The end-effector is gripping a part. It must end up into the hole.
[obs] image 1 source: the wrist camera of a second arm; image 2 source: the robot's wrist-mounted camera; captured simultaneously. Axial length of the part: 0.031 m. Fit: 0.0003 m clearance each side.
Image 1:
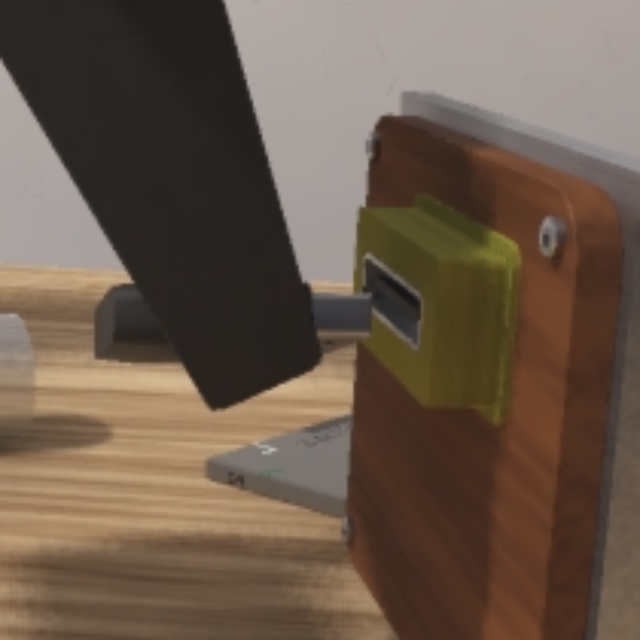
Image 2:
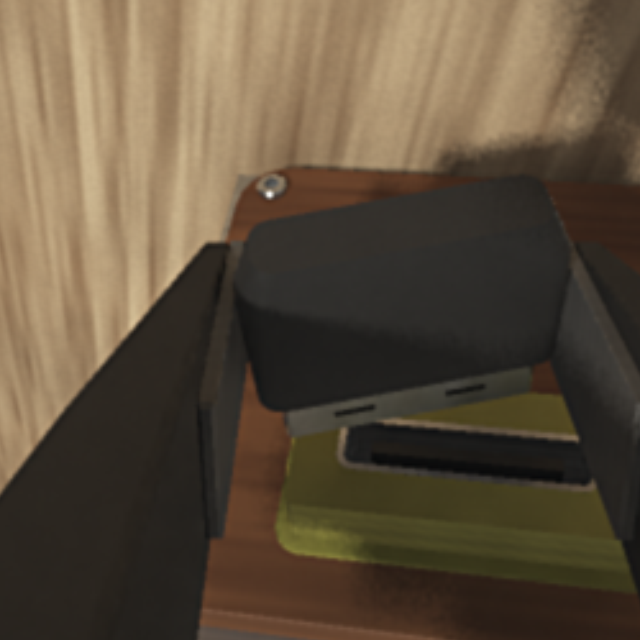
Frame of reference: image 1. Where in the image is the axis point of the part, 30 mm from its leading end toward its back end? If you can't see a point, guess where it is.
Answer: (108, 324)

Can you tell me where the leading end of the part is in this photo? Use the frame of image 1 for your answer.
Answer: (344, 326)

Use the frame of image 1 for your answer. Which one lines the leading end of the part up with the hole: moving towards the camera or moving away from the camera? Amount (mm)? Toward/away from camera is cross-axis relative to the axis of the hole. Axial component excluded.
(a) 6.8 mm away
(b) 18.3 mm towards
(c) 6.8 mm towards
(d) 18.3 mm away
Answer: a

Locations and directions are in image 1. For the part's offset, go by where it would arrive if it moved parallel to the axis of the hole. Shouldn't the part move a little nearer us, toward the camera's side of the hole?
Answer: No

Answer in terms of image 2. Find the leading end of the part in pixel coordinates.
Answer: (405, 397)

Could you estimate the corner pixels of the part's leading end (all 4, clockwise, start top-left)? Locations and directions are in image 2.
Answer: (280, 401), (519, 356), (532, 393), (287, 439)

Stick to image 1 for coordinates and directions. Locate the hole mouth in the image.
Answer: (390, 298)

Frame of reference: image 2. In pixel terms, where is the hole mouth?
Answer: (466, 452)

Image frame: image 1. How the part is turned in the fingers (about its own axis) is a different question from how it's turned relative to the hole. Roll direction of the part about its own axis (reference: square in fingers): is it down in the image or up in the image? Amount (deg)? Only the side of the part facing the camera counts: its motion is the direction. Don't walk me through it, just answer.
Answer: up, 10°

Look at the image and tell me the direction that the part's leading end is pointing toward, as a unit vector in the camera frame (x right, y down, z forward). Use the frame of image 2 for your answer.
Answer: [0.09, 0.63, 0.77]

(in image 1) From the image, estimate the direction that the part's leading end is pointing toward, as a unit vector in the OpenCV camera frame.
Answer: [0.99, 0.01, 0.13]

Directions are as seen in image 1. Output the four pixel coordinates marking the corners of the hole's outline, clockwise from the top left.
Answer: (365, 256), (421, 300), (418, 347), (363, 297)

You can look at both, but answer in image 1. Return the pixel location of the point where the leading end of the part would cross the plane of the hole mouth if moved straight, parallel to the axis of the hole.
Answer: (403, 327)

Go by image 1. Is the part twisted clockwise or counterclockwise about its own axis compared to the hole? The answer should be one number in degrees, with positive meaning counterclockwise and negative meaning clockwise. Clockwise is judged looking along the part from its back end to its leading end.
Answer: 18

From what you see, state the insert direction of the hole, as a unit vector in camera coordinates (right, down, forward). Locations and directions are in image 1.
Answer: [0.99, 0.01, 0.13]

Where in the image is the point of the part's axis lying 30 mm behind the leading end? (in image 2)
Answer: (399, 227)

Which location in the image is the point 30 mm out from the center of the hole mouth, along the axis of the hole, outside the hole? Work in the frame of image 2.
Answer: (475, 300)

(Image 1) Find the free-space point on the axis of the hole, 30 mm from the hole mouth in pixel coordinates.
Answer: (164, 295)

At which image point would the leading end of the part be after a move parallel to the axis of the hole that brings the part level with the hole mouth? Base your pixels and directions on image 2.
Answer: (406, 431)

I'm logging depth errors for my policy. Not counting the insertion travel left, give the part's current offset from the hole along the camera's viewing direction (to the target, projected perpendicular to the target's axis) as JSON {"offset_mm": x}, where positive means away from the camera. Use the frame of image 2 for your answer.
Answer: {"offset_mm": 2.7}
